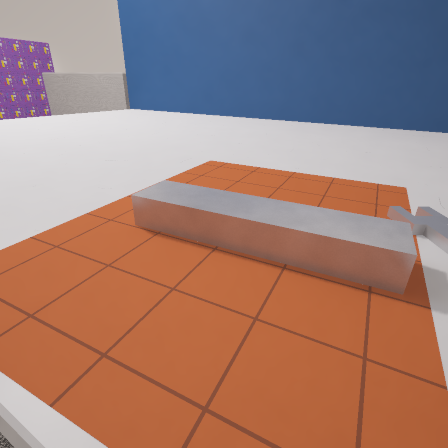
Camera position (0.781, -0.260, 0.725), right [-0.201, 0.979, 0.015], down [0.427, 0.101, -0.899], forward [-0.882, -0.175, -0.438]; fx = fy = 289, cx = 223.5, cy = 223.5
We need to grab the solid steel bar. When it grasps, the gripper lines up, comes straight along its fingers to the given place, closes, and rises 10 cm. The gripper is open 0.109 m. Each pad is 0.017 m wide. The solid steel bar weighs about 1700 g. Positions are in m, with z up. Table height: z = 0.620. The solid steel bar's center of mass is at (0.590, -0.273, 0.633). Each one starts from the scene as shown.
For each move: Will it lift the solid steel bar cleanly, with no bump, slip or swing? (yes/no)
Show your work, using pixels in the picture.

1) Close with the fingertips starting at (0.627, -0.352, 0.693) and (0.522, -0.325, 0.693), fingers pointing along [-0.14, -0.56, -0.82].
Open fingertips: (118, 143) and (209, 123)
Their height above the table: 0.073 m
Way in: clear.
Between the pads: nothing. They close 0.052 m short of it.
Answer: no

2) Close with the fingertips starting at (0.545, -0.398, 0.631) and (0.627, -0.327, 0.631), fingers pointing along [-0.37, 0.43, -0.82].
Open fingertips: (129, 192) and (168, 243)
Their height above the table: 0.011 m
Way in: clear.
The fingers overlap it by 0.017 m from their tips.
They meet a corner or a slope.
That's too steep for friction to hold.
Answer: no
